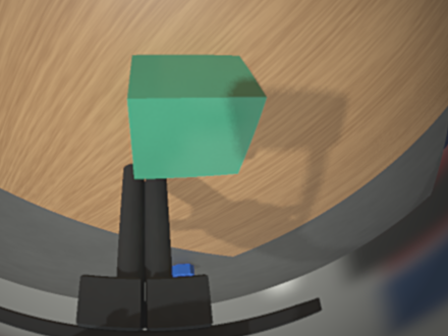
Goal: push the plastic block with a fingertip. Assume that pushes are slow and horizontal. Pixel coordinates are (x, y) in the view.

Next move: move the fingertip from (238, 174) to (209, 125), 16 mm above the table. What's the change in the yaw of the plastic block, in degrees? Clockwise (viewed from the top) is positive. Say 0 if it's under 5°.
-22
